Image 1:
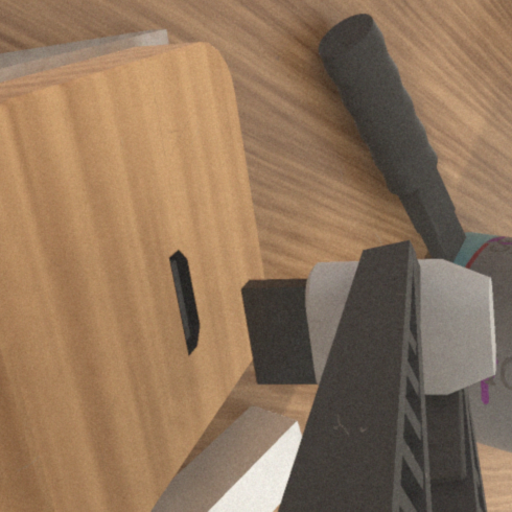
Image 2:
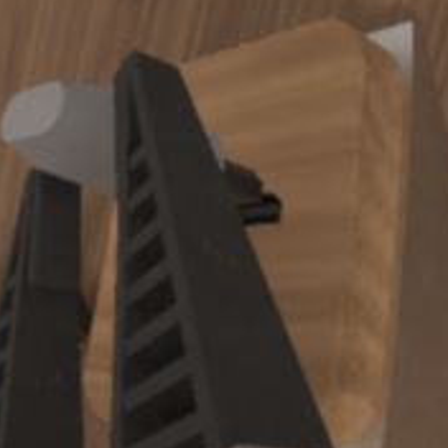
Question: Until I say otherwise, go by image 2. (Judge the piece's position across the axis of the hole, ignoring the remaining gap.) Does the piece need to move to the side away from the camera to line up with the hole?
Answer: Yes
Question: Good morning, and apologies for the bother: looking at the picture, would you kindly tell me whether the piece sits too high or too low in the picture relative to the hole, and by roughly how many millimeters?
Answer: Too high, by 2 mm
